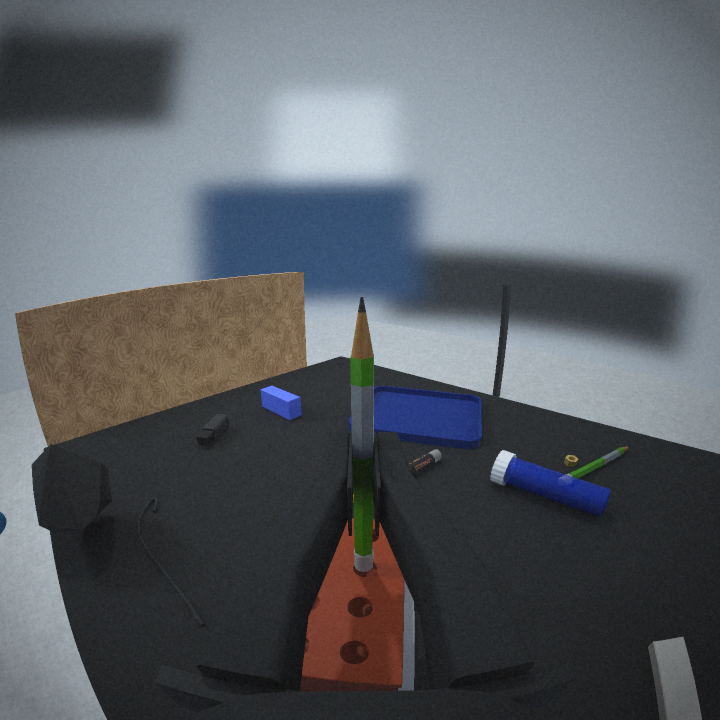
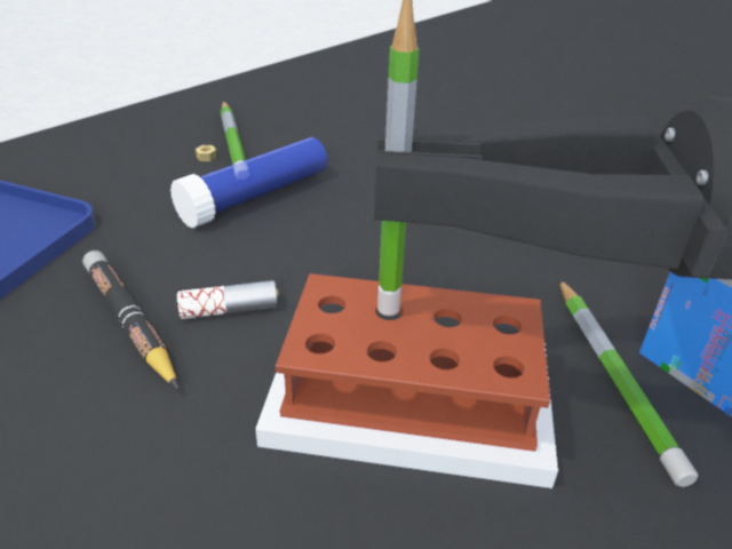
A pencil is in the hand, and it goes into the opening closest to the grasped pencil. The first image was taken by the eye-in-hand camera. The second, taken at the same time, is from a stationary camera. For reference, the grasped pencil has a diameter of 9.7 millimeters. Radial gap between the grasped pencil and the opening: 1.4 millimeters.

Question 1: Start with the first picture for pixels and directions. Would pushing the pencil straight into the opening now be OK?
Yes. It's lined up and straight, so push it straight in.
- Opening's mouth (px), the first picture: (364, 568)
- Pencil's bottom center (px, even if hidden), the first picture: (363, 566)
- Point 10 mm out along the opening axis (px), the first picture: (365, 556)
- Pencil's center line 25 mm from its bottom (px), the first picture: (363, 534)
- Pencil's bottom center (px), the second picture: (388, 309)
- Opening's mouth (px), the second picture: (389, 311)
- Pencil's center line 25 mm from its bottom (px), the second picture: (391, 264)
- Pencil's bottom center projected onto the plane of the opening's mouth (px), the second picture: (388, 312)
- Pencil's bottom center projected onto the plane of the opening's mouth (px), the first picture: (363, 567)
